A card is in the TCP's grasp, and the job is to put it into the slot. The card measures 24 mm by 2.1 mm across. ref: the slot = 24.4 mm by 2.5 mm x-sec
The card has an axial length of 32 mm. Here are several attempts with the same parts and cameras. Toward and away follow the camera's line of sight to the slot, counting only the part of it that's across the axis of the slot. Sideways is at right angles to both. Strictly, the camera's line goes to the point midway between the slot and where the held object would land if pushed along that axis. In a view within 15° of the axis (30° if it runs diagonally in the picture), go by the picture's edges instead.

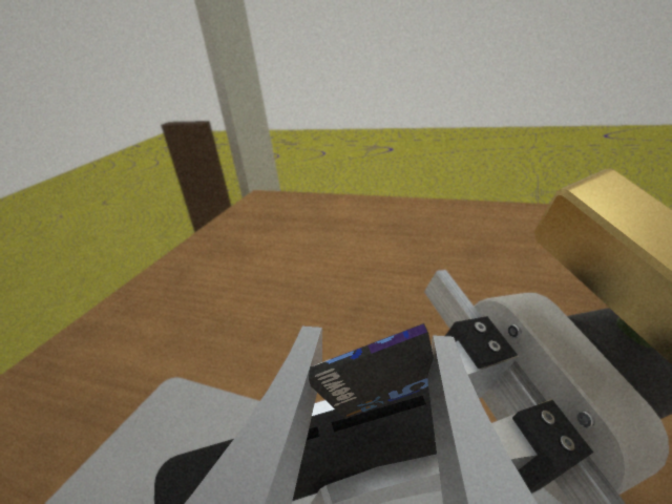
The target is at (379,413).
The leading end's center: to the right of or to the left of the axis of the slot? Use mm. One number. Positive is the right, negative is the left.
2.2
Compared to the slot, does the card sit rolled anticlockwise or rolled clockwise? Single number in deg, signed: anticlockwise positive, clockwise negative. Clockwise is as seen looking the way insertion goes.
-0.9
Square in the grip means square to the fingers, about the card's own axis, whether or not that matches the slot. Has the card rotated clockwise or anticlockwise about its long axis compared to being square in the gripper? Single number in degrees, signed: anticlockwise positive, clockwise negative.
22.3
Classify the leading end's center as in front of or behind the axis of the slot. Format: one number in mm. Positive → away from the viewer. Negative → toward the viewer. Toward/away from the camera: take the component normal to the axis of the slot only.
1.3
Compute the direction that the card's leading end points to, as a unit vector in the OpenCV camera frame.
[0.24, 0.54, 0.81]

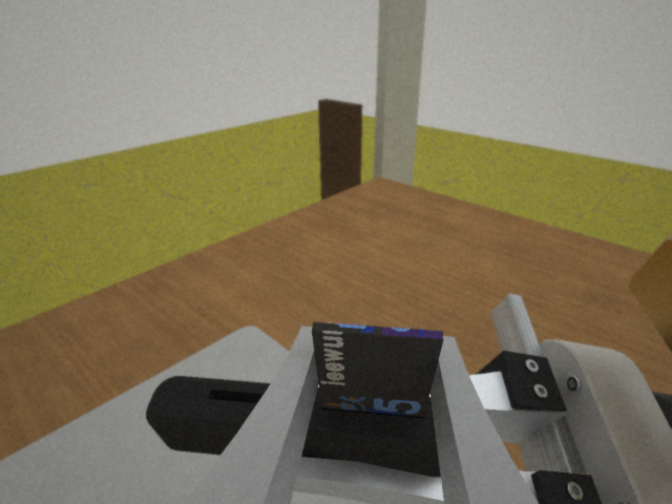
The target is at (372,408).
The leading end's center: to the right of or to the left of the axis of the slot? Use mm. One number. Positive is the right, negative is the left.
0.0
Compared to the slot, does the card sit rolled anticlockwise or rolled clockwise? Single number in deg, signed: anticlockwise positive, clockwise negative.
0.0
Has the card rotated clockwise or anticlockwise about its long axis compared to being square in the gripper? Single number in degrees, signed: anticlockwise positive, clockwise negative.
0.0
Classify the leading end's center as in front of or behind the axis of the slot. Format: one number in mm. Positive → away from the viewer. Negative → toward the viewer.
0.0
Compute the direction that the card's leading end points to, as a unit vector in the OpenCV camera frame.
[0.03, 0.71, 0.70]

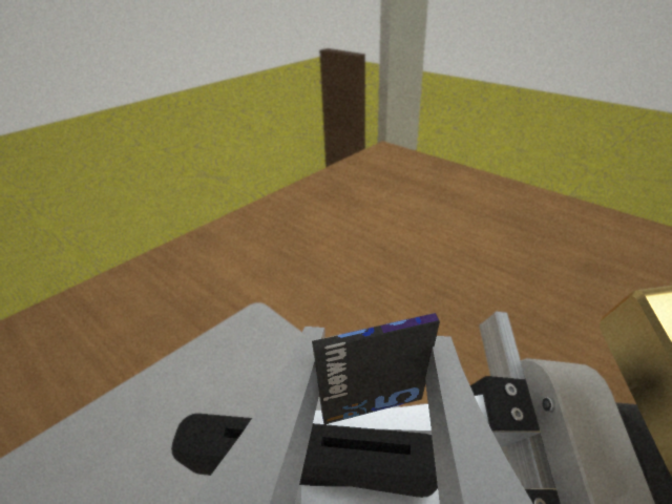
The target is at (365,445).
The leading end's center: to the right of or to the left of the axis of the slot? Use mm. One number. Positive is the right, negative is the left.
1.9
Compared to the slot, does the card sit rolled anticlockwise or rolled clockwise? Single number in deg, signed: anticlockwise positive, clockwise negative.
20.1
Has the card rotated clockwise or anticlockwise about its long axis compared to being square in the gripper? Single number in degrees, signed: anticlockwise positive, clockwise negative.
20.1
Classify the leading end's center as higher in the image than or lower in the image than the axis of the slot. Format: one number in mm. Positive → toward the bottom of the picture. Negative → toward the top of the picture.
-2.6
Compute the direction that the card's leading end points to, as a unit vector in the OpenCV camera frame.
[0.03, 0.71, 0.70]

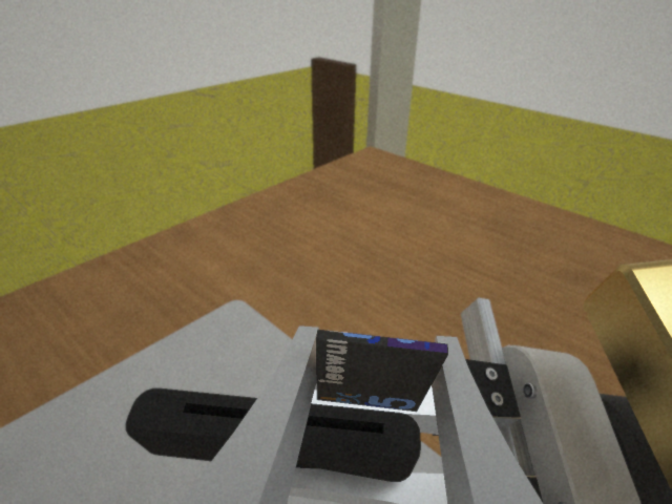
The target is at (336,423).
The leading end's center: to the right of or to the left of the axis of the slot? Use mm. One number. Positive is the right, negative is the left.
7.3
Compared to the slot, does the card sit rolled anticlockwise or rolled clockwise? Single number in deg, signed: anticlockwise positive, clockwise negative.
0.0
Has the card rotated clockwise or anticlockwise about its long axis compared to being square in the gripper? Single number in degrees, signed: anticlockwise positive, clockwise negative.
-0.1
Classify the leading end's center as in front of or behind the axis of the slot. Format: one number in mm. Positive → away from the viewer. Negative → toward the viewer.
2.1
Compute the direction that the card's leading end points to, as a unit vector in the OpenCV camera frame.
[-0.04, 0.62, 0.78]

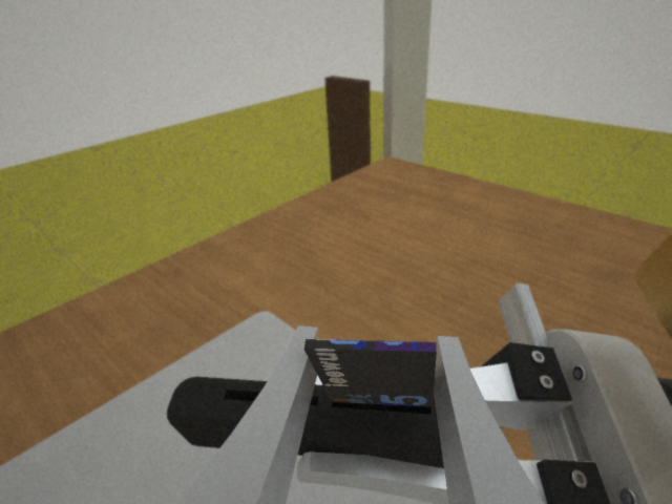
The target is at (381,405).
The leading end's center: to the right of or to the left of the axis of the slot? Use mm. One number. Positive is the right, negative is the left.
0.0
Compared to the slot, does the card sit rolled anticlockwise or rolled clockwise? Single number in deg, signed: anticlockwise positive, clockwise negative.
0.0
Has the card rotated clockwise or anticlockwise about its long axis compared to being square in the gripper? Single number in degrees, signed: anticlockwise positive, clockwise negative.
0.5
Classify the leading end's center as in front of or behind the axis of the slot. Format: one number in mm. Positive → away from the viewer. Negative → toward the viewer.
0.0
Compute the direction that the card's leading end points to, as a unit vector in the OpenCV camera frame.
[0.14, 0.59, 0.79]

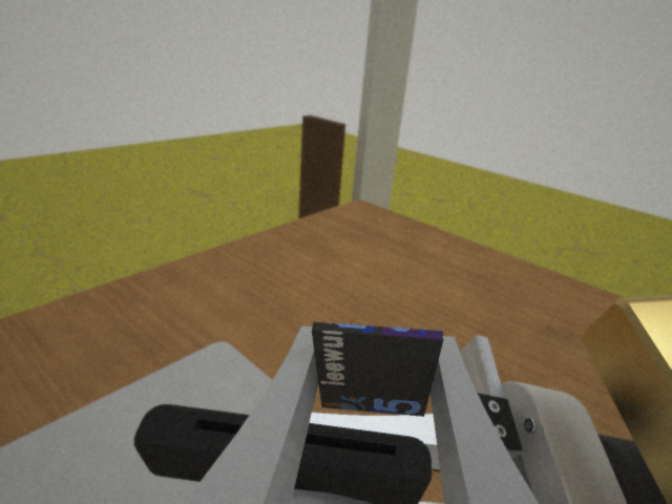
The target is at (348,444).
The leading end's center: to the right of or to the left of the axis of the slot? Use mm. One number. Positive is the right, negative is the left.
4.0
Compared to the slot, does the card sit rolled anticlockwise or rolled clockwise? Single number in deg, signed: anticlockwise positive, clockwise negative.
0.1
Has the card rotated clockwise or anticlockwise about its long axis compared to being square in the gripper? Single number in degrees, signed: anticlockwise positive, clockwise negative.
0.0
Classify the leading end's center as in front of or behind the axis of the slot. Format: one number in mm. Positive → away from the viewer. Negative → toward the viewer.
3.0
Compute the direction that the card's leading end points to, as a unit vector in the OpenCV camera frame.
[0.03, 0.71, 0.70]

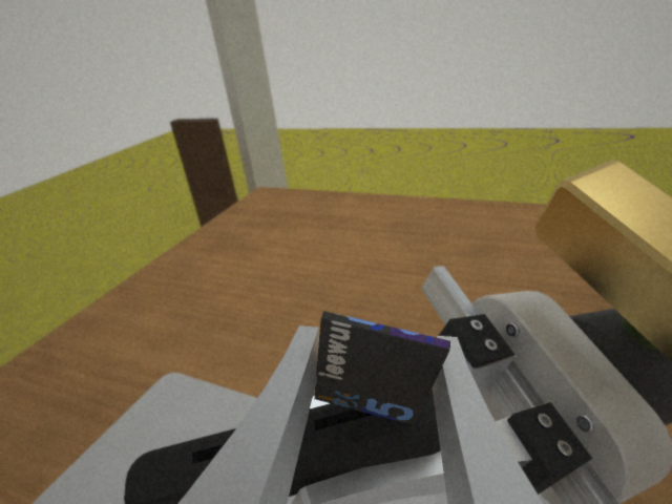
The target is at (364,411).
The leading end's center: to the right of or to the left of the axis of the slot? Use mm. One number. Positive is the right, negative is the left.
0.0
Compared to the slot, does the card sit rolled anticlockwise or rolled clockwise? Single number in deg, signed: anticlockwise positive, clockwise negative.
-27.6
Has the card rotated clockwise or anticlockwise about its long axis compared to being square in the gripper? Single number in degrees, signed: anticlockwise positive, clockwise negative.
-6.9
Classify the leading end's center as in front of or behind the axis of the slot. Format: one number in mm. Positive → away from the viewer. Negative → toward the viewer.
0.0
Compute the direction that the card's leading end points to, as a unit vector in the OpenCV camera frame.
[-0.08, 0.71, 0.70]

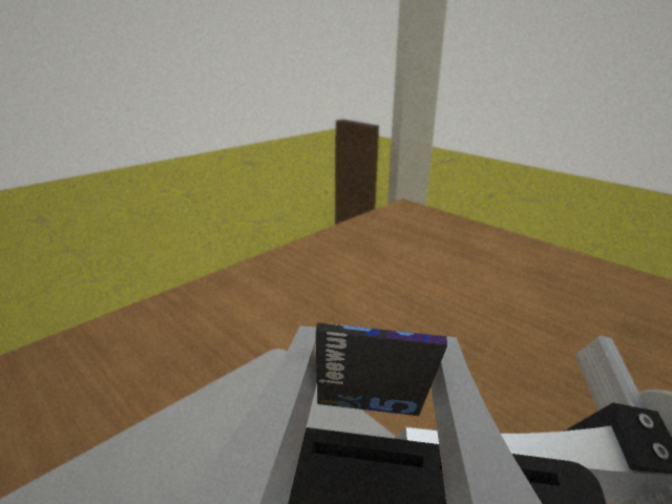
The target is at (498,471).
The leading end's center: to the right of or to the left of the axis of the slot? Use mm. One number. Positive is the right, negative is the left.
-30.5
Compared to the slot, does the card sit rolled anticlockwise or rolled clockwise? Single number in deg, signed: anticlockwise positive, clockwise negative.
1.9
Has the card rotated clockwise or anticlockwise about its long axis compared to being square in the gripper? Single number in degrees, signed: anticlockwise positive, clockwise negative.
-0.1
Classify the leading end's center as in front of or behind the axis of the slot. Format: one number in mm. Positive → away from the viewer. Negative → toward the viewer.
3.0
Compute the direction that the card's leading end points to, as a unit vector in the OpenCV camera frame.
[-0.03, 0.68, 0.73]
